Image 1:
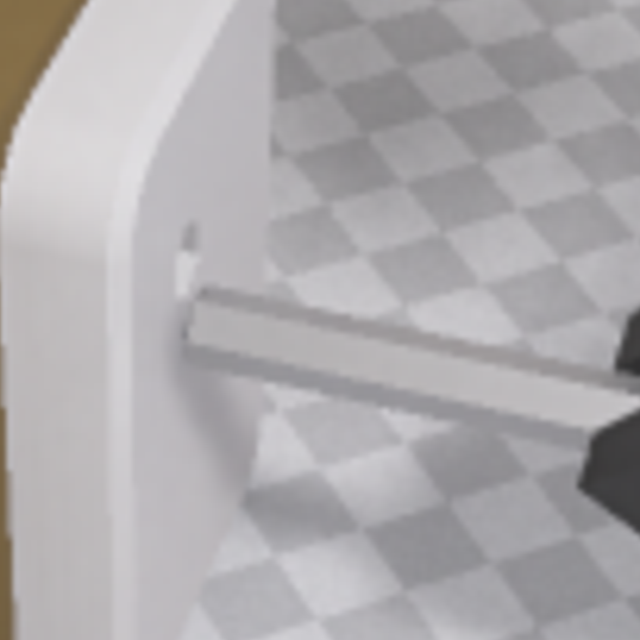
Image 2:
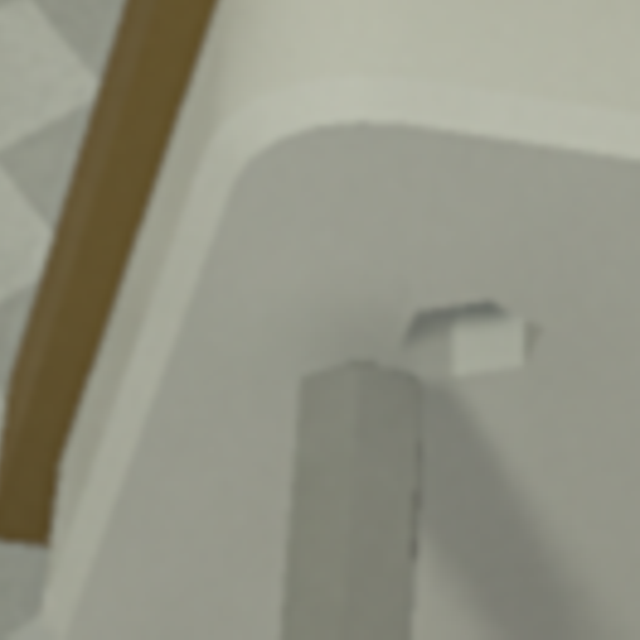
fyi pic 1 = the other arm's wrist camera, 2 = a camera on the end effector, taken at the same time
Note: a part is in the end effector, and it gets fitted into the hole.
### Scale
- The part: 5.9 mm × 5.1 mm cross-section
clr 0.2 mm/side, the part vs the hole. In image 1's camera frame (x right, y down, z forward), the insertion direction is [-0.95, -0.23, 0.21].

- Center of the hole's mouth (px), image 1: (186, 260)
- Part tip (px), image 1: (193, 323)
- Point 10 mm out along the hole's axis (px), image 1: (318, 288)
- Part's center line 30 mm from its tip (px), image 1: (601, 412)
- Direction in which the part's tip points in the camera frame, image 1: [-0.95, -0.23, 0.21]
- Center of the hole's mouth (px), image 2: (470, 339)
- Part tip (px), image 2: (362, 389)
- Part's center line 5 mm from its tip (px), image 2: (355, 497)
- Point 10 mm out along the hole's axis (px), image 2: (462, 555)
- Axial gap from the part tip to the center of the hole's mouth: 1.9 mm
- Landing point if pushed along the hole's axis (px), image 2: (364, 349)
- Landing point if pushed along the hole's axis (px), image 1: (168, 318)

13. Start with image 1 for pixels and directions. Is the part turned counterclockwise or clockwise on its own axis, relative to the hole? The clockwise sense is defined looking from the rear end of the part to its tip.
Counterclockwise

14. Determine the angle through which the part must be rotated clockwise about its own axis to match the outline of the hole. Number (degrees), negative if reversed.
+15

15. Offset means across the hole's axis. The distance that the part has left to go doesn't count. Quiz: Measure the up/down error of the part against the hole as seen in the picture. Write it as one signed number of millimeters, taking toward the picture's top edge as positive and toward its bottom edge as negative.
-4.3 mm

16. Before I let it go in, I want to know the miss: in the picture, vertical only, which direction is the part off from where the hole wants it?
Down

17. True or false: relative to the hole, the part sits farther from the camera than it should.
False

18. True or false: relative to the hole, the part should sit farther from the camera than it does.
True
